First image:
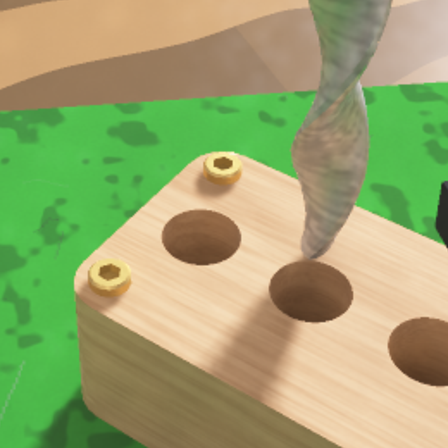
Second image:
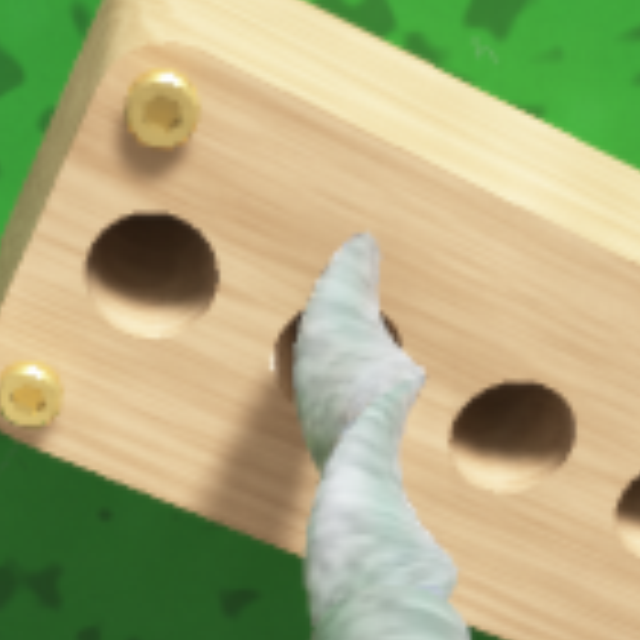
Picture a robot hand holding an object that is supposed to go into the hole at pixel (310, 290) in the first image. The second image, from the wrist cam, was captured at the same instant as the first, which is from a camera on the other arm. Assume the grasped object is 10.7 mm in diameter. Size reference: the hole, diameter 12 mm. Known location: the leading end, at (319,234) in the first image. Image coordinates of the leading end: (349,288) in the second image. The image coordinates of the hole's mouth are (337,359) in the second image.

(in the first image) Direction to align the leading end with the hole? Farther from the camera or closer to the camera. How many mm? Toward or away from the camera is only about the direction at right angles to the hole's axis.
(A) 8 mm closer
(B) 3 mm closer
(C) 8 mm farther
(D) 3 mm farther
A

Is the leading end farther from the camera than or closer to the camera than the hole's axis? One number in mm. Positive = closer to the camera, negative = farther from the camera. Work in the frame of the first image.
-8

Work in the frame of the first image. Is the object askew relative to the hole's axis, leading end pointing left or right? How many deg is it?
0°
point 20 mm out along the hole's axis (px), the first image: (324,185)
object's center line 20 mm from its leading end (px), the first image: (332,127)
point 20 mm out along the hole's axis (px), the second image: (350,477)
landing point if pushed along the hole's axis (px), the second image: (347,272)
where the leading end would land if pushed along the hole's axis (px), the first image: (317,249)
